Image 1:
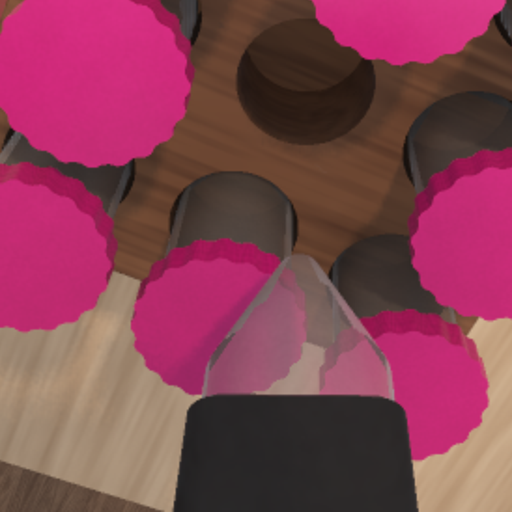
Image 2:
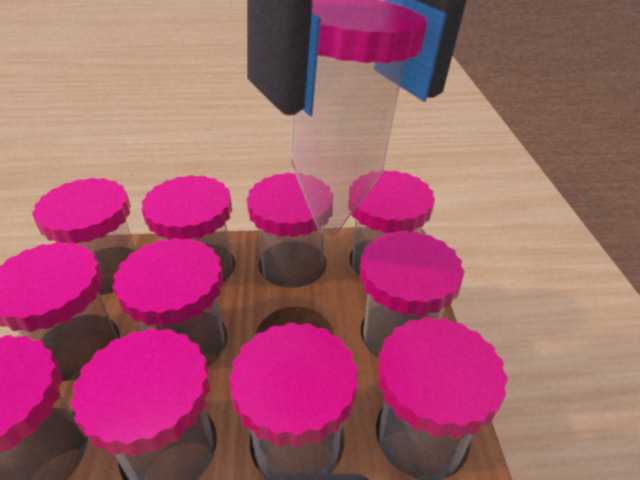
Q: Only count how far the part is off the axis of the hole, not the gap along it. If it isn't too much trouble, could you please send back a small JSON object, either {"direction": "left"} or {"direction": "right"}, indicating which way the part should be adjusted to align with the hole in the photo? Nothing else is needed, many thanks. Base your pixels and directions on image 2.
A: {"direction": "left"}
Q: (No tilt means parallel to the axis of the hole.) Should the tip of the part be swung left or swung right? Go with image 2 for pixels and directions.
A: It should be swung right.
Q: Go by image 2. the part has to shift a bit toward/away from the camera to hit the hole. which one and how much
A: toward, 5 mm
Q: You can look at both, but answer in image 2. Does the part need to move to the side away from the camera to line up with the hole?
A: No
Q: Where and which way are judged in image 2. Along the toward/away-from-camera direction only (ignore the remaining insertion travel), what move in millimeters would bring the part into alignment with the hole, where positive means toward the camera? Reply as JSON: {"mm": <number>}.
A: {"mm": 5}
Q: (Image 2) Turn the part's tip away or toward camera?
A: away
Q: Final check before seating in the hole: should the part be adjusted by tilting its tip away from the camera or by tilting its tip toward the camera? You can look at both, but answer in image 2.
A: It should be adjusted by tilting its tip 3° away from the camera.
